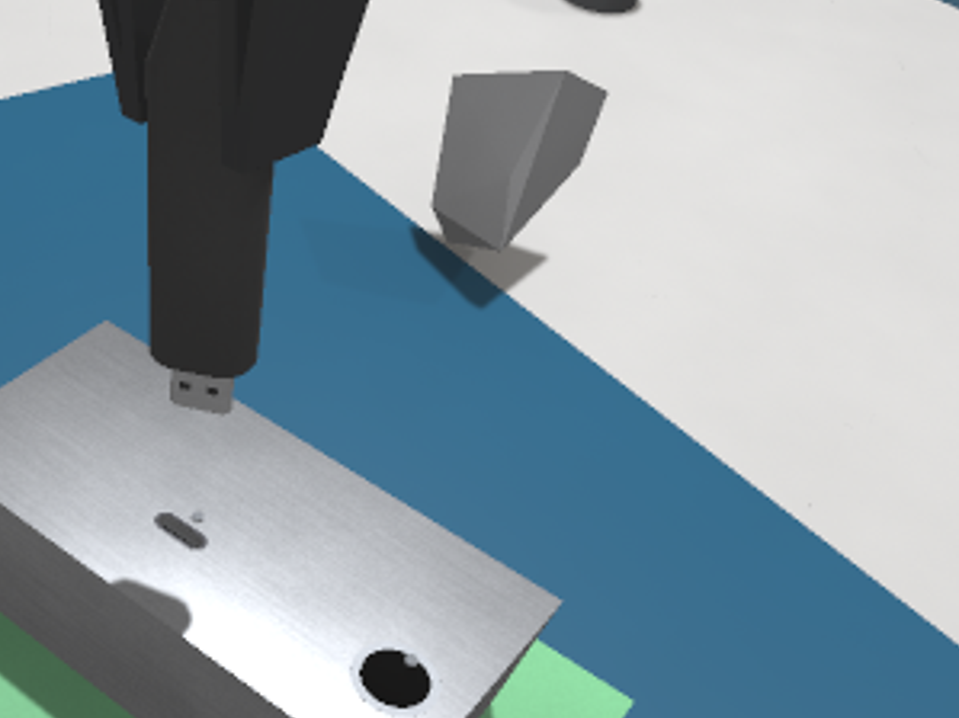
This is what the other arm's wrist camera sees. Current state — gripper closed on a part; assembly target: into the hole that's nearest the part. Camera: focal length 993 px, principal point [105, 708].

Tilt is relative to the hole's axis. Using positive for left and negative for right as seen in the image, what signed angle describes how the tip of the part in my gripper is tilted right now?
-7°
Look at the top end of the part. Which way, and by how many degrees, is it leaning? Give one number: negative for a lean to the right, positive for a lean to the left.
+7°
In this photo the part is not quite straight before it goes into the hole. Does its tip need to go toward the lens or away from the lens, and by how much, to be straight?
Away from the lens, 4°
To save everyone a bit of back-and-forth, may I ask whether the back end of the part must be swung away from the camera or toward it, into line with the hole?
Toward
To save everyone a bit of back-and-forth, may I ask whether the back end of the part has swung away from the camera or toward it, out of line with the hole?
Away
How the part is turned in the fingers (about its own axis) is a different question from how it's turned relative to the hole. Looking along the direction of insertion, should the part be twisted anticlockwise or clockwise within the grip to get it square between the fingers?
clockwise
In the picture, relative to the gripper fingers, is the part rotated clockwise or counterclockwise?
It's rotated counterclockwise.
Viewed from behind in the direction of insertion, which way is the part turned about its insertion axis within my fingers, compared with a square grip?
Anticlockwise
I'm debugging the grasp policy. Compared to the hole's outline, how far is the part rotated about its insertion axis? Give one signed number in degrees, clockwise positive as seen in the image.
-20°
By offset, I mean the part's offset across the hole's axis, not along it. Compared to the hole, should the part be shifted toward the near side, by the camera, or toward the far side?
Toward the far side, 3.9 mm.
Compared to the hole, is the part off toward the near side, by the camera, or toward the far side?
Toward the near side, 3.9 mm.
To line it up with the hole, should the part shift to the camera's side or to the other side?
the other side
